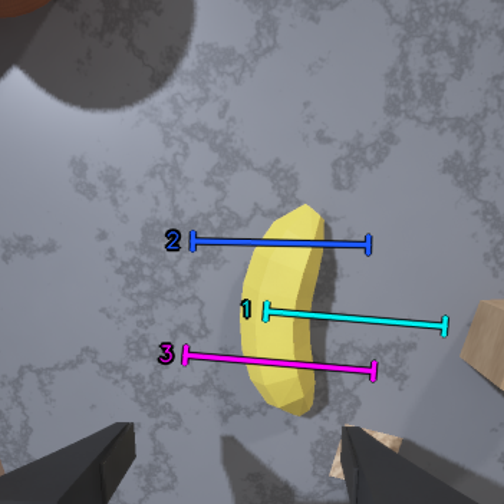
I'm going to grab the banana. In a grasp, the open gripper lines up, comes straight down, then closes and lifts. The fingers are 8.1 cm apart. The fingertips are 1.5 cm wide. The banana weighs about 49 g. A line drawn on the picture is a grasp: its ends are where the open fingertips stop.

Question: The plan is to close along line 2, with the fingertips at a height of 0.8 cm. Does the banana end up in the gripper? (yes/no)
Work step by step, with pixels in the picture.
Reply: Open fingertips: [192, 241] and [368, 244]
Way in: clear.
The fingers overlap it by 1.9 cm from their tips.
Width at the pads: 3.1 cm
Once gripped, the pads press on it about 5° from head-on.
Weight: about 49 g
Center of mass: [282, 317], 3.4 cm horizontally from the middle of where it's gripped
The pads can hold that.
Answer: yes
